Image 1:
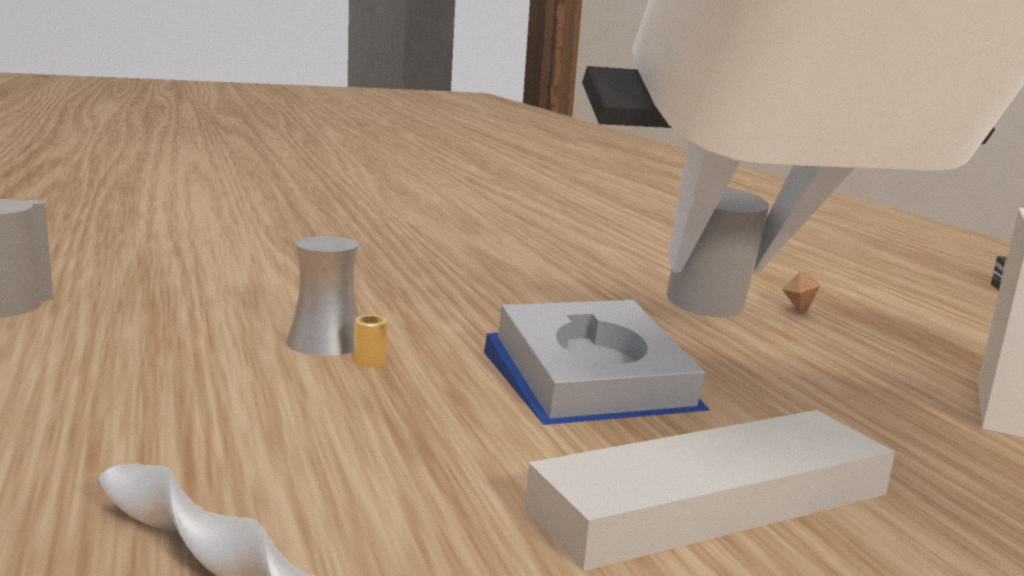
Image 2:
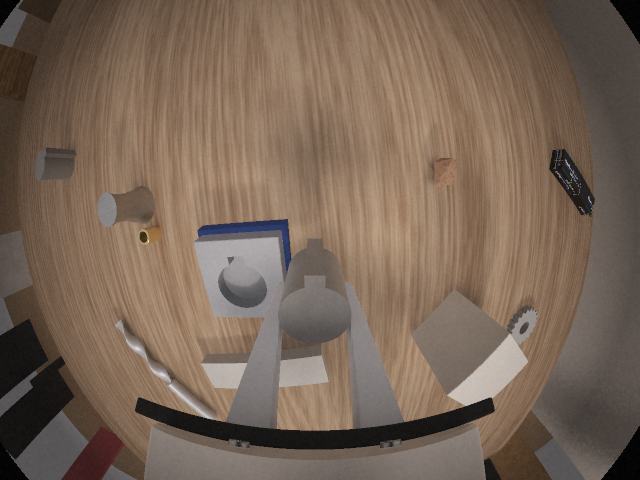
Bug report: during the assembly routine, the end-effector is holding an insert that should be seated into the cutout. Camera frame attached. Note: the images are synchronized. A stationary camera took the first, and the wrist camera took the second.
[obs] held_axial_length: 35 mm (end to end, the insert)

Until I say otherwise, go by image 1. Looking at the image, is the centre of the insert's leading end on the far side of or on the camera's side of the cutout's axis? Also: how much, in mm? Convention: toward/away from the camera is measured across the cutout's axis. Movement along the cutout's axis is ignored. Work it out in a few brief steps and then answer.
Image 1: leading end at (705, 299), cutout at (601, 341)
Image 2: leading end at (314, 272), cutout at (241, 287)
Let g be the gap along the axis, d the offset away from image 1's camera, and s the offset to the right in image 1
s ≈ 29.0 mm
In image 1 it looks 19.2 mm out along the axis: 0.89 g + 0.45 d - 0.03 s = 19.2
In image 2 it looks -22.4 mm out along the axis: 0.58 g - 0.81 d - 0.05 s = -22.4
Solving: g = 7.0 mm, d = 30.8 mm
Answer: Far side, 30.8 mm
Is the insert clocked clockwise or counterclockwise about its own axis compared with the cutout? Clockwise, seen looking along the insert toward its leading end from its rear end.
Clockwise
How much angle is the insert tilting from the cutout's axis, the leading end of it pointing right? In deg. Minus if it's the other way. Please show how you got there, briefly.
Leading end at (705, 299)
30 mm back along its center line: (724, 213)
If it were straight, that would be at (724, 213)
The difference has a component of 0.0 px left
At about 3.27 px/mm, that's 0.0 / 3.27 = 0.0 mm
Its rear end leans asin(0.0 / 30) = 0° that way
Answer: 0
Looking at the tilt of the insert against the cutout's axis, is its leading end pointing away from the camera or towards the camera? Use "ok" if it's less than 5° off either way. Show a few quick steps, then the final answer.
If it were straight, the insert would be seen about 67° from end-on
It's seen about 67° from end-on
Its rear end leans 67 - 67 = 0°
Answer: ok
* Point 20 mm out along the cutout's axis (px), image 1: (612, 281)
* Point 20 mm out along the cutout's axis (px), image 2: (230, 308)
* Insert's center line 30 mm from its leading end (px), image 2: (314, 309)
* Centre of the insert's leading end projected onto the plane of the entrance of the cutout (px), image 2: (314, 265)
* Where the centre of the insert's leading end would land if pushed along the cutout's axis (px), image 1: (700, 319)
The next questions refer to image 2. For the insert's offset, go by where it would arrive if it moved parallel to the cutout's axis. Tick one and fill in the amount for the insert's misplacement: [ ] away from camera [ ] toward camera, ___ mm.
Toward camera, 25.9 mm
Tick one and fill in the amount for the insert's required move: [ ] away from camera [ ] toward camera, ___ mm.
Away from camera, 25.9 mm
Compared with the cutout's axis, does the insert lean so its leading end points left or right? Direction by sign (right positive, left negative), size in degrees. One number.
0
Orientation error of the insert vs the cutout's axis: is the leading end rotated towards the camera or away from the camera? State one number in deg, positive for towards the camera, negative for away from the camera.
0
